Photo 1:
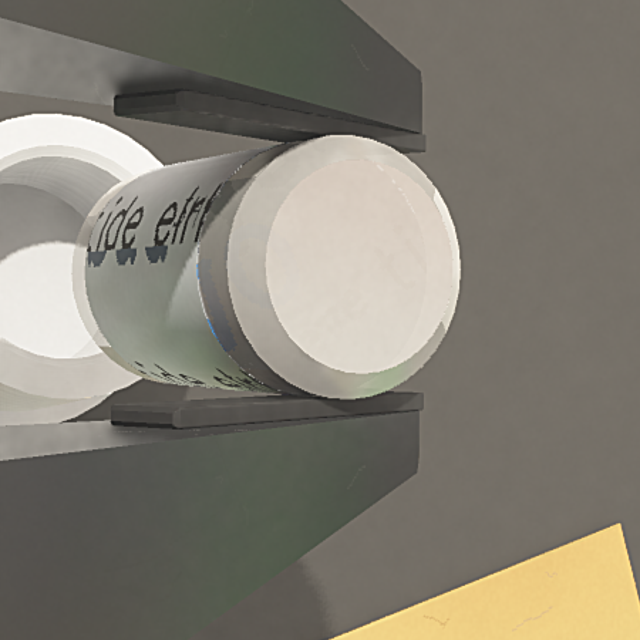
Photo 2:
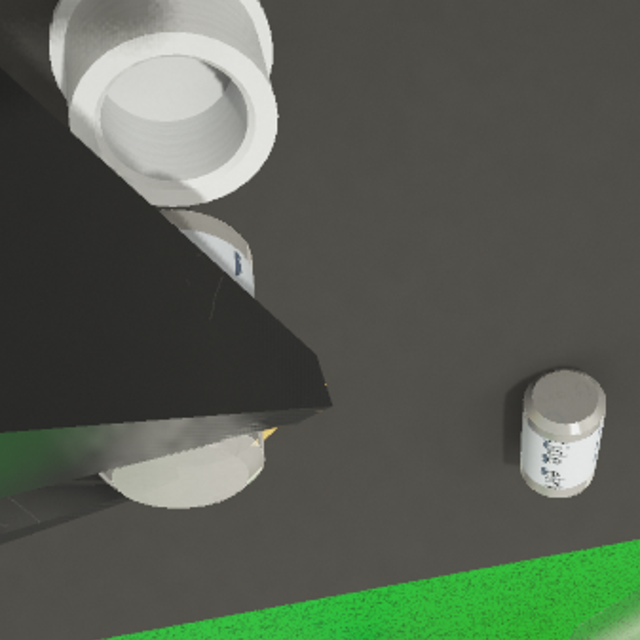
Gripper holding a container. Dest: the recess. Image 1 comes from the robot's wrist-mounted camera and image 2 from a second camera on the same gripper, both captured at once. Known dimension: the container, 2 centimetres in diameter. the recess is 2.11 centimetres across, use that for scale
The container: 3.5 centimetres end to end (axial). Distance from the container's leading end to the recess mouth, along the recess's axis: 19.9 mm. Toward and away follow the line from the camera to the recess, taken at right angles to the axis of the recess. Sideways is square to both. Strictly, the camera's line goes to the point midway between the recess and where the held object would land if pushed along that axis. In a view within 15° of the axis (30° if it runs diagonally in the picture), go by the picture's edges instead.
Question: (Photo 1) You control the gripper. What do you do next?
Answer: Tilt the container's tail end 7° up in the image and 3° away from the camera, pivoting on its leading end. Shift the container 5.5 mm up in the image. Then guide it straight in.
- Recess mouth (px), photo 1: (67, 255)
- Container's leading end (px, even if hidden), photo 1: (171, 275)
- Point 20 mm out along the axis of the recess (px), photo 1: (146, 221)
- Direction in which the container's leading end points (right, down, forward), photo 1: [-0.63, 0.00, 0.77]
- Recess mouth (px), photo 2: (176, 126)
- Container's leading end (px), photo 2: (177, 251)
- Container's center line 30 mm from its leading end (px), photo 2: (180, 439)
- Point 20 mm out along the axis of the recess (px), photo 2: (193, 222)
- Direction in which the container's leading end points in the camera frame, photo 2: [-0.10, -0.87, 0.48]
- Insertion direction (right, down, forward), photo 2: [-0.22, -0.82, 0.53]
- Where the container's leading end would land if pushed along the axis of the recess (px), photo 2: (162, 156)
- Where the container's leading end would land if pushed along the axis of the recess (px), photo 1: (90, 304)
